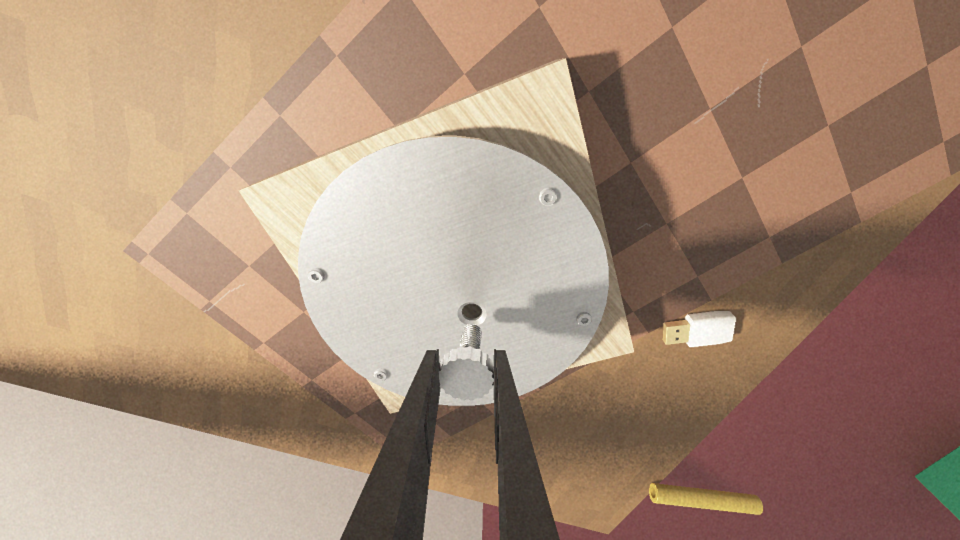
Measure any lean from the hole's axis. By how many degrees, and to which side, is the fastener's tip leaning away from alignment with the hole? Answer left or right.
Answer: 2 degrees, right

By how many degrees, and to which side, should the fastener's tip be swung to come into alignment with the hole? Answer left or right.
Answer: 2 degrees, left

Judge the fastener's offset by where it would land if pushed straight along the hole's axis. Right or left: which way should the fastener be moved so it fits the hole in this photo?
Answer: left
